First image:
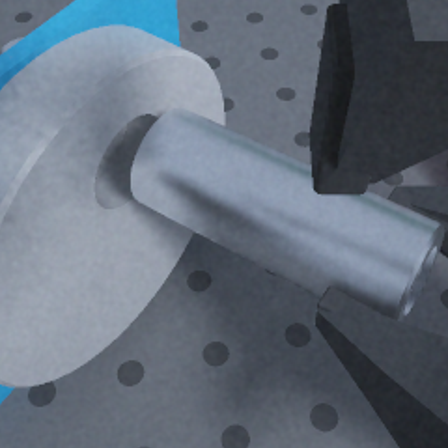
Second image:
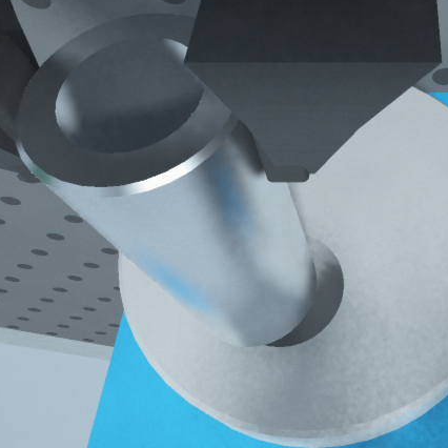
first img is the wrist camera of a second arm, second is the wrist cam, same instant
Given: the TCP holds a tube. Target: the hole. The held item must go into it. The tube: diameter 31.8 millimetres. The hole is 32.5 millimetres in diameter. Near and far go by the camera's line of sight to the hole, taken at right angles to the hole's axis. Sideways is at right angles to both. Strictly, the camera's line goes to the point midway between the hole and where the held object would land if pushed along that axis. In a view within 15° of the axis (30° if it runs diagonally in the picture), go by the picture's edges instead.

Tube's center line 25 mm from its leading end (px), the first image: (231, 189)
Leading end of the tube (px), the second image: (256, 284)
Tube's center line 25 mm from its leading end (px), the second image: (233, 248)
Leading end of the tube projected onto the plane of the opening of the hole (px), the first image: (143, 144)
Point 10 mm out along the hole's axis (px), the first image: (156, 176)
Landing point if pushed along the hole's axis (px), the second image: (262, 294)
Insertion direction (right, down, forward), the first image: [-0.83, -0.41, 0.39]
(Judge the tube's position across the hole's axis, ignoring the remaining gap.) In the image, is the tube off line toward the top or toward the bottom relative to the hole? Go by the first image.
Toward the top
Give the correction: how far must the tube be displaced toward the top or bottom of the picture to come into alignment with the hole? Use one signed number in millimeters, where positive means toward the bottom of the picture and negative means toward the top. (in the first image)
+7 mm
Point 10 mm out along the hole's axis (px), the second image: (280, 273)
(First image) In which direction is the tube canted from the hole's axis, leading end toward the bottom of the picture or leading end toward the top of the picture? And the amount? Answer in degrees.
2° down
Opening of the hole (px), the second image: (285, 286)
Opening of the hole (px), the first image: (130, 162)
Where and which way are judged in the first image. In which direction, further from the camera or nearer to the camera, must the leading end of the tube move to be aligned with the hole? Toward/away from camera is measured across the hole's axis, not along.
Nearer
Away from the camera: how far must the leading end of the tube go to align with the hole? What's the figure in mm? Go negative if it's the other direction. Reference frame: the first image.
-1
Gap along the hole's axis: 8 mm
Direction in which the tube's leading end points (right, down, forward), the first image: [-0.84, -0.37, 0.40]
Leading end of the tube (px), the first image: (164, 155)
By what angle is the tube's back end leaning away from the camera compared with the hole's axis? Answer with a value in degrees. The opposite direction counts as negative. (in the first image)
-1
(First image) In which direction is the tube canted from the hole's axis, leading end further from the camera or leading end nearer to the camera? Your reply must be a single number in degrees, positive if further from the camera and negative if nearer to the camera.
+1
